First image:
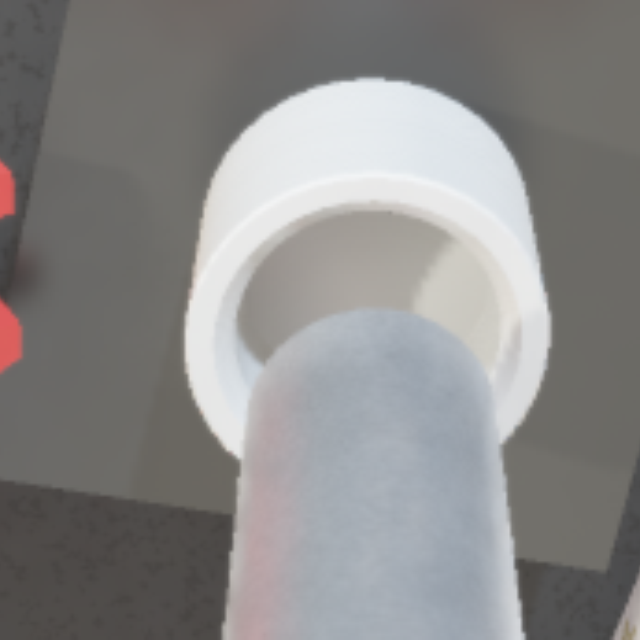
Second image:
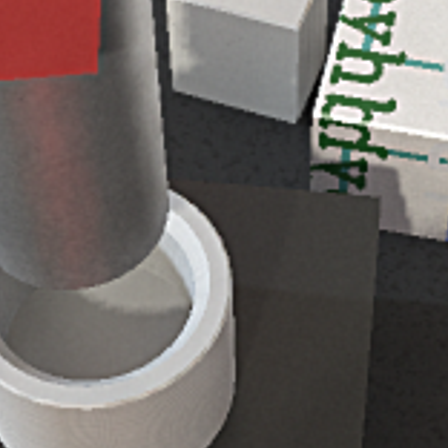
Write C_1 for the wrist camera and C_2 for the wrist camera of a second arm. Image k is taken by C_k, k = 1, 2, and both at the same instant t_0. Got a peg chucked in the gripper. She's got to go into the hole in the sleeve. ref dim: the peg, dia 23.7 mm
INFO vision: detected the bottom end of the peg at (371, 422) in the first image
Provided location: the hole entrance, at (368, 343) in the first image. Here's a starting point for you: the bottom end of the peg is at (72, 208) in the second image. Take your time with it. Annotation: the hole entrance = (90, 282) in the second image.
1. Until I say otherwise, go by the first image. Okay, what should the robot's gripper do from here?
It's lined up and straight, so slide it straight in.

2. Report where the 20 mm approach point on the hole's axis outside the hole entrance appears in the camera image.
(370, 448)

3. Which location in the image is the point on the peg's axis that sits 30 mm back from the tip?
(373, 618)

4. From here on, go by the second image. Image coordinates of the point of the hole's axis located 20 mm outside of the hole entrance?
(73, 190)

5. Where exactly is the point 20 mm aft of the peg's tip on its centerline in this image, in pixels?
(52, 101)

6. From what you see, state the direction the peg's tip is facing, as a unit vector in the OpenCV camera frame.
[0.01, 0.68, 0.73]

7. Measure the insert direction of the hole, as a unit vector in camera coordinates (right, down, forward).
[0.01, 0.69, 0.73]

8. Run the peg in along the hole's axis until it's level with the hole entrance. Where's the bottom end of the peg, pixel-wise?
(86, 281)

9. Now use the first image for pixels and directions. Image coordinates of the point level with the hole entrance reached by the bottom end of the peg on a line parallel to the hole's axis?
(370, 338)
